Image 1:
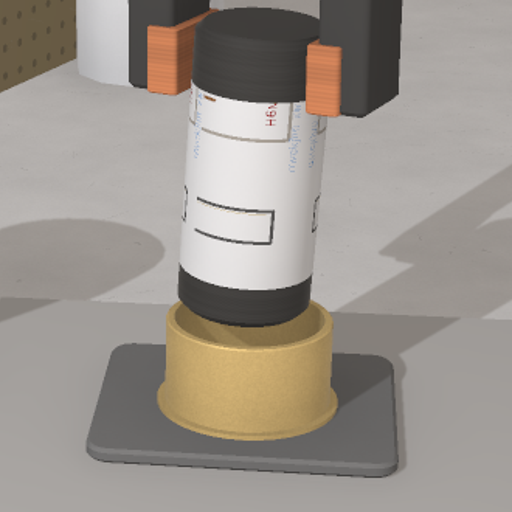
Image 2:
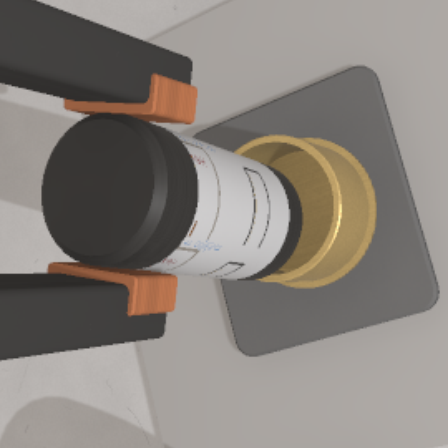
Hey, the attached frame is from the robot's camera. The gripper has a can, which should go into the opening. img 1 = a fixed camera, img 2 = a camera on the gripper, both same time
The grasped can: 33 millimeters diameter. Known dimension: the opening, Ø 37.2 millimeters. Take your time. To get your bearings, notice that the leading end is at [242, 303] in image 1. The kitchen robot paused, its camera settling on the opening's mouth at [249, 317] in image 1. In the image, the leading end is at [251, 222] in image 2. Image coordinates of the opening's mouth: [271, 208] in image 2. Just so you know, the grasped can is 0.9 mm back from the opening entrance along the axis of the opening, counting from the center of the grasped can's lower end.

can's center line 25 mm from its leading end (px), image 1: [250, 210]
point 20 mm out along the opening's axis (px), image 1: [251, 241]
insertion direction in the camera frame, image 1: [0.02, 0.93, 0.36]
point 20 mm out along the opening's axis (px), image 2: [237, 203]
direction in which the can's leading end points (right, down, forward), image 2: [0.49, 0.08, 0.87]
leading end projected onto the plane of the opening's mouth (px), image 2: [252, 222]
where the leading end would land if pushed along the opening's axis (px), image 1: [242, 306]
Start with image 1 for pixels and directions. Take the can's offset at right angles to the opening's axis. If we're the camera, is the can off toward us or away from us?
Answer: away from us
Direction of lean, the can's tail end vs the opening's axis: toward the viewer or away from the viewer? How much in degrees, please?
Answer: 1° toward
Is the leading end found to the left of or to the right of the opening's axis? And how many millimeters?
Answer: 2 mm left
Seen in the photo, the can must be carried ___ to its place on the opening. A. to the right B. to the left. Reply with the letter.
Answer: A
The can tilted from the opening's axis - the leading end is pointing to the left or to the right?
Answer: left
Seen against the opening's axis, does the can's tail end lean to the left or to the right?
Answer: right
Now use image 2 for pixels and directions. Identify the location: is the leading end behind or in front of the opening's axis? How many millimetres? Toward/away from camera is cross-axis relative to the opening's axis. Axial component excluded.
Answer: 5 mm behind
